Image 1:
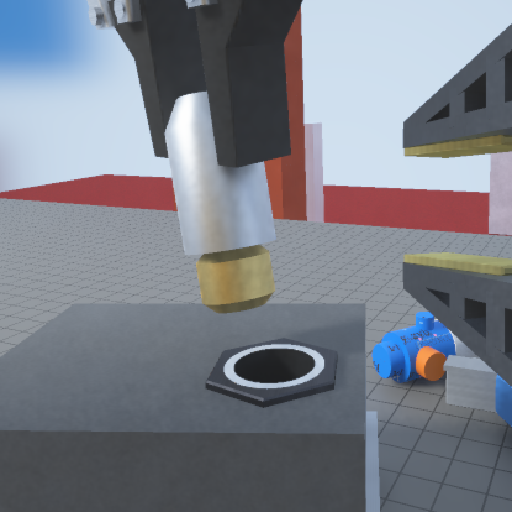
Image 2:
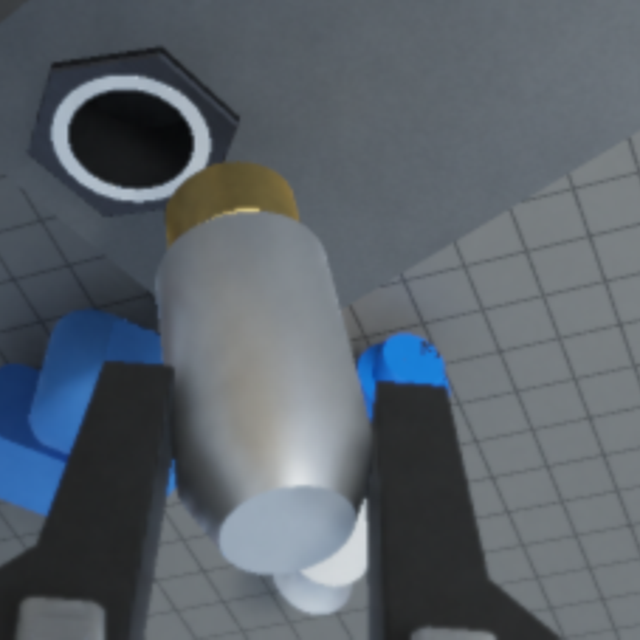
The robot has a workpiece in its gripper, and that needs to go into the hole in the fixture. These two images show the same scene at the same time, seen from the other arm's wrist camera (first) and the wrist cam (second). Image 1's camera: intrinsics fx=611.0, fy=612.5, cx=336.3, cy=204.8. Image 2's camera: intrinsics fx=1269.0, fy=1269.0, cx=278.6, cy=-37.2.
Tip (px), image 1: (241, 306)
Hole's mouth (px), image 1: (274, 364)
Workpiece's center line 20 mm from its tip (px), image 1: (226, 220)
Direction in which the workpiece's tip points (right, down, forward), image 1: [0.16, 0.99, 0.03]
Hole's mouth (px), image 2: (130, 140)
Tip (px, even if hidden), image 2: (228, 199)
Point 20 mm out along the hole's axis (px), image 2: (106, 243)
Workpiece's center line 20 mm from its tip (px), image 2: (248, 314)
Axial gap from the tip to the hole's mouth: 0.0091 m
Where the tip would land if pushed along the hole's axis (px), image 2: (233, 154)
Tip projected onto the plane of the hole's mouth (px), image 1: (242, 344)
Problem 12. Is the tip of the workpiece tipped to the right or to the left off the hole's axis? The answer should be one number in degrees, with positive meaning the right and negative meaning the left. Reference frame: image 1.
7
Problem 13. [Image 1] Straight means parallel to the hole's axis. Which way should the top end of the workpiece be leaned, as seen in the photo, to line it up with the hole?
Right
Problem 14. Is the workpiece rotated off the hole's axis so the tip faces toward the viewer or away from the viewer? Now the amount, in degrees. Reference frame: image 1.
10° toward
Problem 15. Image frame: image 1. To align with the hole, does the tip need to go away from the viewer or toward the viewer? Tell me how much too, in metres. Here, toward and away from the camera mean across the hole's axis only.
0.0123 m toward
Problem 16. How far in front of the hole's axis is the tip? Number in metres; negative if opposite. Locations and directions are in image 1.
-0.0123
